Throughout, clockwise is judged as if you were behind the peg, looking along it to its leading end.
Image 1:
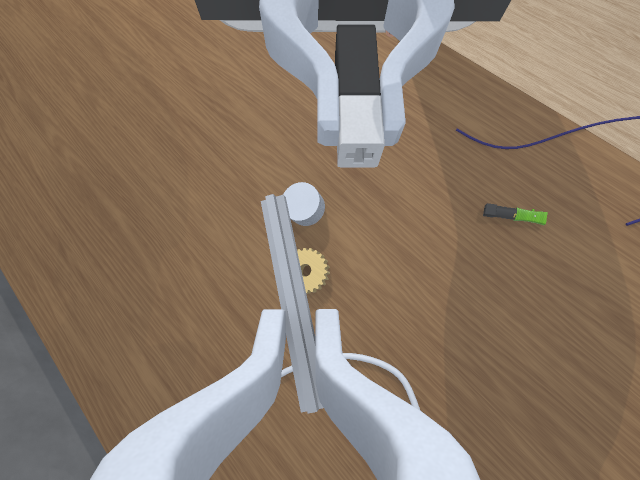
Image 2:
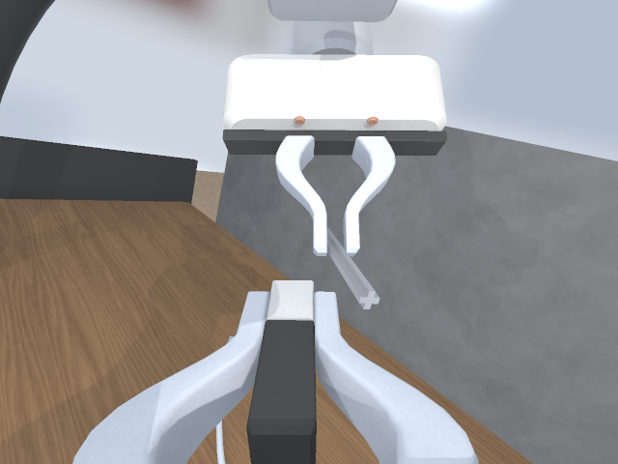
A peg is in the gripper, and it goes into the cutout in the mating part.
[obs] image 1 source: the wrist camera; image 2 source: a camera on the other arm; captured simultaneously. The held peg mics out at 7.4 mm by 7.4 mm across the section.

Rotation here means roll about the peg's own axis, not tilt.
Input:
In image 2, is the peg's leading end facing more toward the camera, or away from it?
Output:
Toward
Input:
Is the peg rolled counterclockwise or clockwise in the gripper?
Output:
Counterclockwise
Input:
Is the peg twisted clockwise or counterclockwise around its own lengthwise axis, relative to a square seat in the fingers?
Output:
Counterclockwise
